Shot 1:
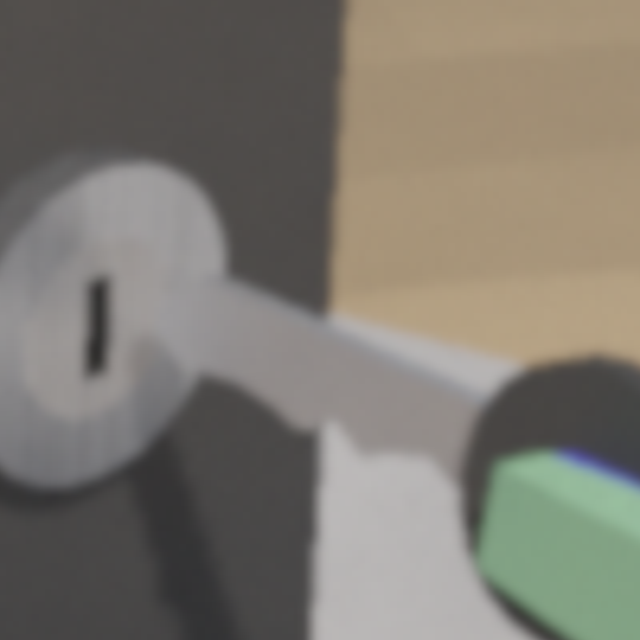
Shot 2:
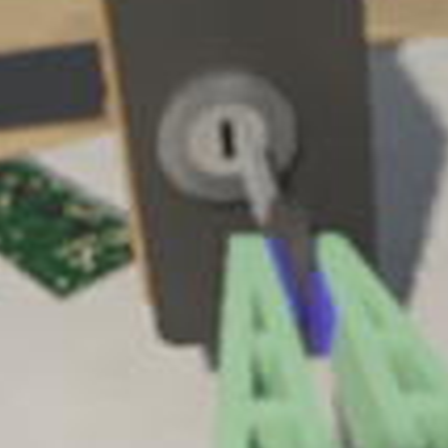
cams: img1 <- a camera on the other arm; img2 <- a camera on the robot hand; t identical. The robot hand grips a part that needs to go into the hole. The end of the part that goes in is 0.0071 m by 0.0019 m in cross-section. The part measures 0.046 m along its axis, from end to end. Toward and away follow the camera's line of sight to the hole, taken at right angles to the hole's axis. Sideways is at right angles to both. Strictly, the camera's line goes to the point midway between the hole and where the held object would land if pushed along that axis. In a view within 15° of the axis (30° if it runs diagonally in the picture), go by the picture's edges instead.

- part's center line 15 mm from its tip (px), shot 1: (332, 387)
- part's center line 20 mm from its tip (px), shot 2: (264, 202)
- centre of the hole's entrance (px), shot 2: (227, 139)
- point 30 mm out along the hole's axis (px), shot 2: (258, 237)
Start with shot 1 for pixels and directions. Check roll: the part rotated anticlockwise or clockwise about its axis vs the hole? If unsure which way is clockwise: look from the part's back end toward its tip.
clockwise
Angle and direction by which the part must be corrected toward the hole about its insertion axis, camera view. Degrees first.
10.1° counterclockwise
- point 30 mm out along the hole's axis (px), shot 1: (431, 487)
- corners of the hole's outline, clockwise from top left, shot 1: (85, 281), (112, 272), (109, 372), (83, 382)
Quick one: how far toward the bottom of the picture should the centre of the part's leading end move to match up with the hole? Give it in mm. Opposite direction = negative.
+2.9
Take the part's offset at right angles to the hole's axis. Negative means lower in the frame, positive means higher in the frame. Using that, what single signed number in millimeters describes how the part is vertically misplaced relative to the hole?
+2.9 mm
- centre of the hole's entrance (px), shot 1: (97, 327)
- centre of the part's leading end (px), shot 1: (167, 311)
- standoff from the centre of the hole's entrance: 4.5 mm
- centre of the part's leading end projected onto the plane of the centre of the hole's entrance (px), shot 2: (237, 126)
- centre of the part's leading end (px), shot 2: (242, 138)
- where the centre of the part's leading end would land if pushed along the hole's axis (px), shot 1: (120, 289)
